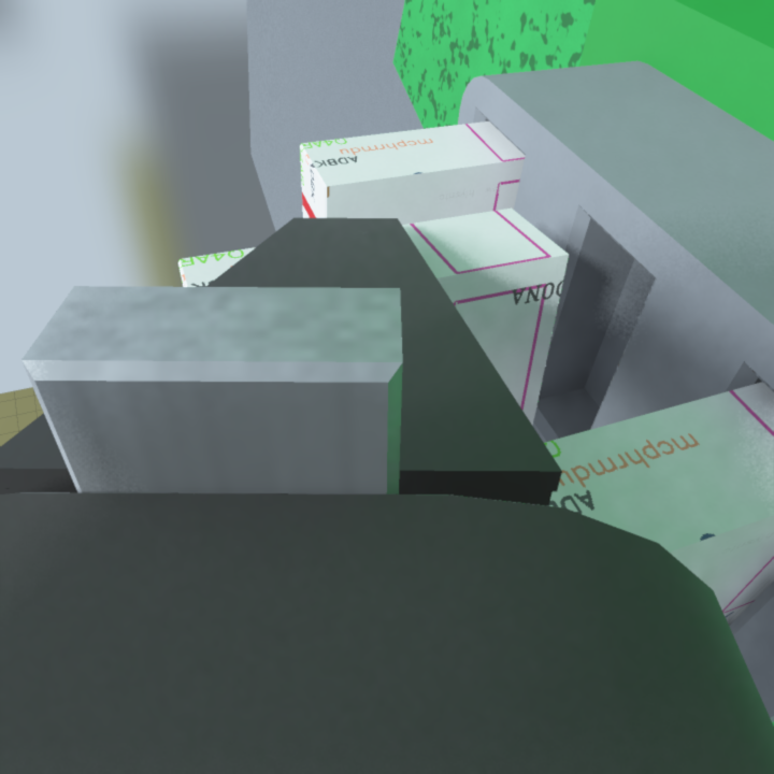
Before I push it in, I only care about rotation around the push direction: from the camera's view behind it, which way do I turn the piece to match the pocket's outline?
Clockwise
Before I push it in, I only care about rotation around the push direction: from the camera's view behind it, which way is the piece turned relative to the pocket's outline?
Counterclockwise
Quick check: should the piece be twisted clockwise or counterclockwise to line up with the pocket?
clockwise
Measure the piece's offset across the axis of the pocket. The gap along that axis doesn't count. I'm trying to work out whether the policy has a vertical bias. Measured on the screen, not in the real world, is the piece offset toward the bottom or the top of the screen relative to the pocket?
Top
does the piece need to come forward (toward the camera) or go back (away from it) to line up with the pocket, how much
back, 4 mm
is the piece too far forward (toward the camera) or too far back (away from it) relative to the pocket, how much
too far forward, 4 mm
